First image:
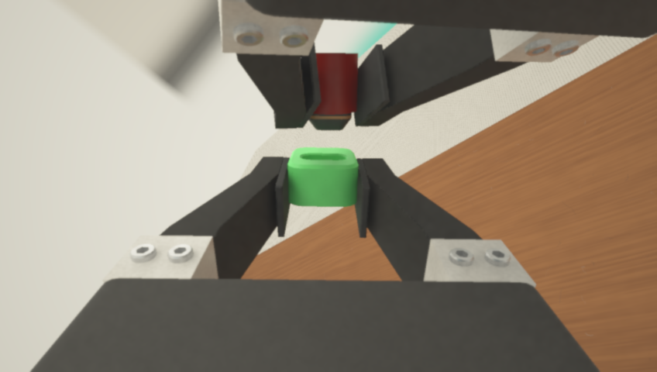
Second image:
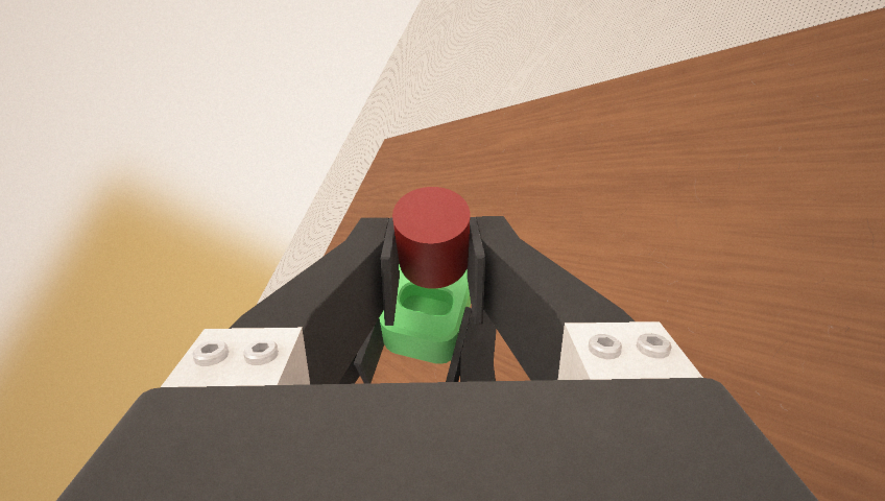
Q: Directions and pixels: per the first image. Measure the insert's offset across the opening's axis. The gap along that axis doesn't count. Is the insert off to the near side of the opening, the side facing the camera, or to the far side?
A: far
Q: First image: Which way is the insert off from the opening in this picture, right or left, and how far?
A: Right, 2.0 mm
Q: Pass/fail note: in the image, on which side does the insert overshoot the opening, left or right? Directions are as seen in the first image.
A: Right
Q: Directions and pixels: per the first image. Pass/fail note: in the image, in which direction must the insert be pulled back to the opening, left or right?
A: Left
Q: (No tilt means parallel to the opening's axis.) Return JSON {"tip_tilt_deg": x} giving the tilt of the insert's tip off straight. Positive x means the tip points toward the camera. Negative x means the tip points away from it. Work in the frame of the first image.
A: {"tip_tilt_deg": -2}
